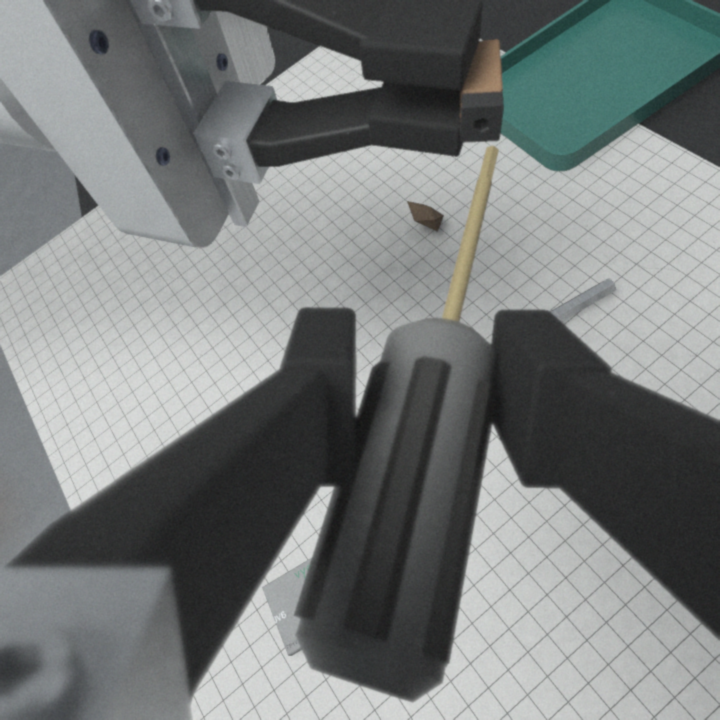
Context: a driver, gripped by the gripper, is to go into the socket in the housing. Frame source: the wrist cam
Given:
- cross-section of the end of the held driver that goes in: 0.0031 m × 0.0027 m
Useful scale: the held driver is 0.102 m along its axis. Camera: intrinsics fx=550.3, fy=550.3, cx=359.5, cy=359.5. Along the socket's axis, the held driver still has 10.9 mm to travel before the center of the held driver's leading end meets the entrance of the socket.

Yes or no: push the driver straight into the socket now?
No. Swing the driver's rear end 11 degrees to the right and 6 degrees away from the viewer, pivoting on its tip. Turn it 8 degrees anticlockwise, as seen from its rear end. Shift the driver 2.0 mm to the left and 2.3 mm away from the viewer. Then slide it straight in.
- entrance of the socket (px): (481, 125)
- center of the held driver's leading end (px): (492, 150)
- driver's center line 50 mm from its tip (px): (444, 343)
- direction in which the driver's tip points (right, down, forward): [0.27, -0.83, 0.48]
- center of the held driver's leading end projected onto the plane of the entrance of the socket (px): (490, 115)
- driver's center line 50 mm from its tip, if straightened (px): (502, 360)
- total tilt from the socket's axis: 12 degrees
